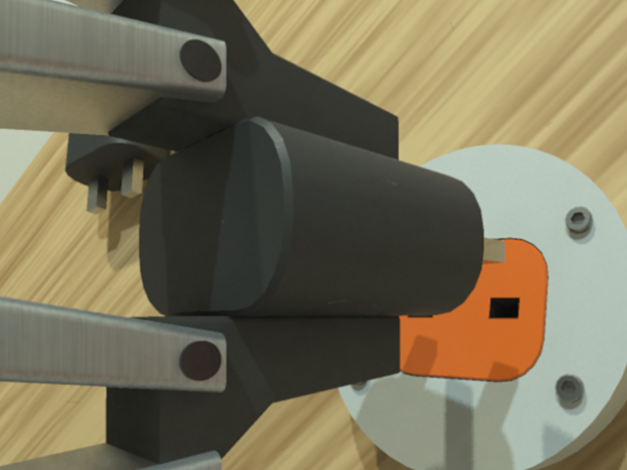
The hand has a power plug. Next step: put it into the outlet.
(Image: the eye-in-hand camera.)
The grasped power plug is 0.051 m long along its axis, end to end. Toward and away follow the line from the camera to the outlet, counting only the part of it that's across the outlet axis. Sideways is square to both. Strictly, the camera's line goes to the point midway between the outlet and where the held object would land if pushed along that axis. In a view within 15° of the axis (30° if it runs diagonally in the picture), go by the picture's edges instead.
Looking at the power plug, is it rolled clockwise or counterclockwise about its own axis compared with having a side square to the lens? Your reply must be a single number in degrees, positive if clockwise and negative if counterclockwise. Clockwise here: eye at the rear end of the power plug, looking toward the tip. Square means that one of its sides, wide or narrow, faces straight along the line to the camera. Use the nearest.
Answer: -10

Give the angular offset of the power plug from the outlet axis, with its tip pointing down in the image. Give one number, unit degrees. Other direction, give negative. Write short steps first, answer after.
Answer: Tip at (449, 258)
50 mm back along its center line: (204, 227)
If it were straight, that would be at (264, 142)
The difference has a component of 104.4 px down in the image
At about 7.79 px/mm, that's 104.4 / 7.79 = 13.4 mm
Its rear end leans asin(13.4 / 50) = 16° that way, so its tip points up in the image
Answer: -16

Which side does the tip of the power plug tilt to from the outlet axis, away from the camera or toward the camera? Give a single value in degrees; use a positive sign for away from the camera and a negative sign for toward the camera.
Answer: -7

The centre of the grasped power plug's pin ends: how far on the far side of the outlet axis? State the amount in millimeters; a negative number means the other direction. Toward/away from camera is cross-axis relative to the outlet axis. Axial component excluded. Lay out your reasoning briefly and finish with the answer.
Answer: Tip at (449, 258), outlet at (461, 307)
Gap along the axis ≈ 18.0 mm
Pushed straight in, it lands at (484, 279)
Its miss has a component of 7.3 px toward the camera
Scale that way ≈ 3.72 px/mm
Offset = 7.3 / 3.72 = 2.0 mm
Answer: -2.0

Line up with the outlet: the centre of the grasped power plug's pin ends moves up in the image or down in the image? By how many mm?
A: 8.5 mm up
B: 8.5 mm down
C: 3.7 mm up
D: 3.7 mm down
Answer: B

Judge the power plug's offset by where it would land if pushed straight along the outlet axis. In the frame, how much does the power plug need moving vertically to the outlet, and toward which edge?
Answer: 8.5 mm, toward the bottom edge

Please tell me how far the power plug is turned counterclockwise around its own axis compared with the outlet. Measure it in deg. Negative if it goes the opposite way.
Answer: 0

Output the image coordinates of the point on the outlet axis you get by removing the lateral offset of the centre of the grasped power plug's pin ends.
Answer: (423, 290)
